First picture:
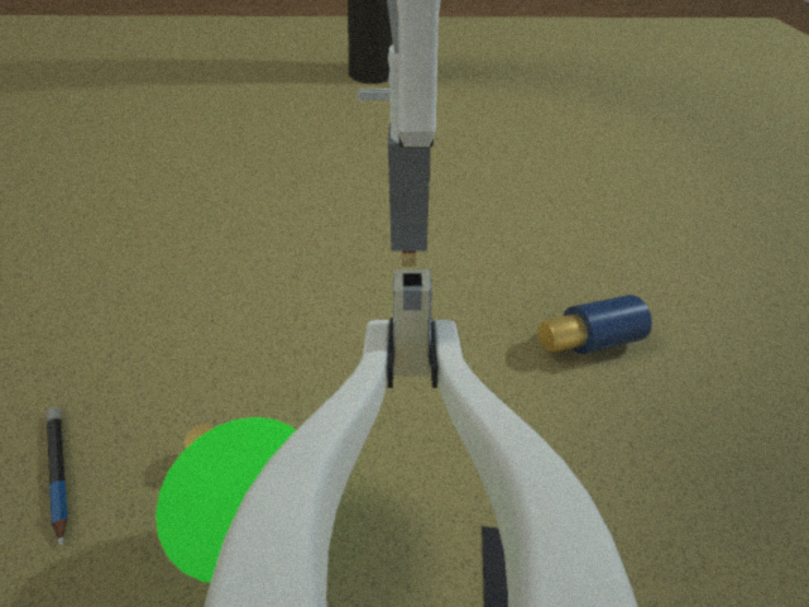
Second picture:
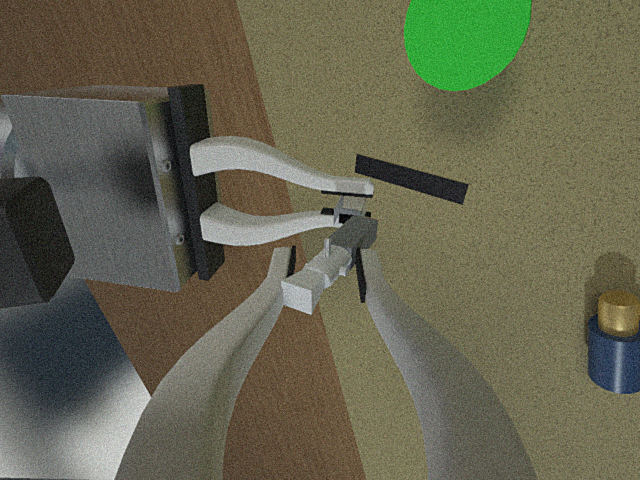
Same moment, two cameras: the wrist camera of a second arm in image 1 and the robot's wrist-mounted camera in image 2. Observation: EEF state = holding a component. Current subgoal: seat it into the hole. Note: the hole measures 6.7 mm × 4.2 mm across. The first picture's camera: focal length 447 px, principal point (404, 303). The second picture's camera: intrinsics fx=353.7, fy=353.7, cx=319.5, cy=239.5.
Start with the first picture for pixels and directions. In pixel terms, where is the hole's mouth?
(412, 279)

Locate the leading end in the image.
(408, 259)

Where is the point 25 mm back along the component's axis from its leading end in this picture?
(409, 164)

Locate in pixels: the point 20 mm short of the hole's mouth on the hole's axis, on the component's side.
(413, 193)

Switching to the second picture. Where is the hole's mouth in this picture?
(347, 219)

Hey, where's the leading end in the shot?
(370, 221)

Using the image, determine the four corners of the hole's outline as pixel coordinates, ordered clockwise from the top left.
(339, 213), (355, 215), (354, 224), (338, 223)

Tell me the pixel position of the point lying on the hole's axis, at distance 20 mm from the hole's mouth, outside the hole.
(337, 241)

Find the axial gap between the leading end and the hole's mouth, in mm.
0.8 mm

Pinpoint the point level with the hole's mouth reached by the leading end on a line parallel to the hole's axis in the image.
(371, 220)

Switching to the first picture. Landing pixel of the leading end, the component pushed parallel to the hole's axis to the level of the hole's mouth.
(408, 262)

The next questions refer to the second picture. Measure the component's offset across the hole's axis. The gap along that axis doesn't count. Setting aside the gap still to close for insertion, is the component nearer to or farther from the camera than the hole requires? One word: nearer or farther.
nearer

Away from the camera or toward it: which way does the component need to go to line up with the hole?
away

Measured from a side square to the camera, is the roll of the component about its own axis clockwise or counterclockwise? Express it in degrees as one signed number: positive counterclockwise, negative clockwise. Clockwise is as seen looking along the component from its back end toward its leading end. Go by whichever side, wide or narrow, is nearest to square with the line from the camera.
35

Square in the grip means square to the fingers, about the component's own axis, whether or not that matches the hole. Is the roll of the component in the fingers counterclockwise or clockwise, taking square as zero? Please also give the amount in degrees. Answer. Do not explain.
0 degrees

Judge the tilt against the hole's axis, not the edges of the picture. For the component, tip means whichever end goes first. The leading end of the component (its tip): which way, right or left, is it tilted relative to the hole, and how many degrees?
Right, 14°

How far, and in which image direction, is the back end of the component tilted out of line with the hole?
14° to the left
